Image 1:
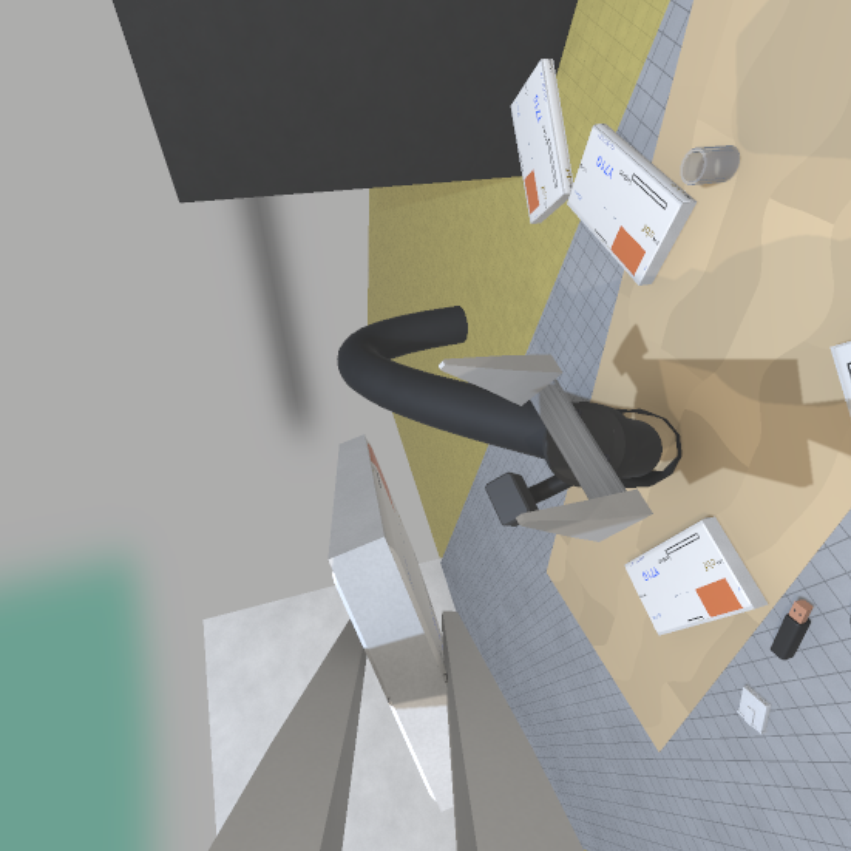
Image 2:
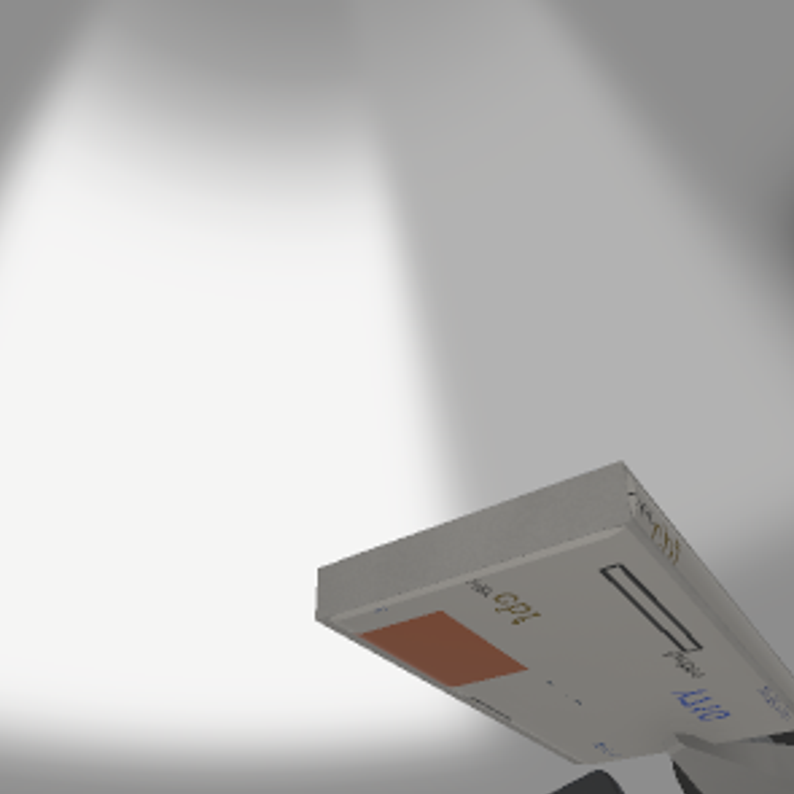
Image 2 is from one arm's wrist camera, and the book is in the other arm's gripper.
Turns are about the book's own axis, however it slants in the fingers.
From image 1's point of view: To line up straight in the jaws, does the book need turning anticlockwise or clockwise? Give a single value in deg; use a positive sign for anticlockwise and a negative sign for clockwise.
-22.3
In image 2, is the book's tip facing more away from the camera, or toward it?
Toward
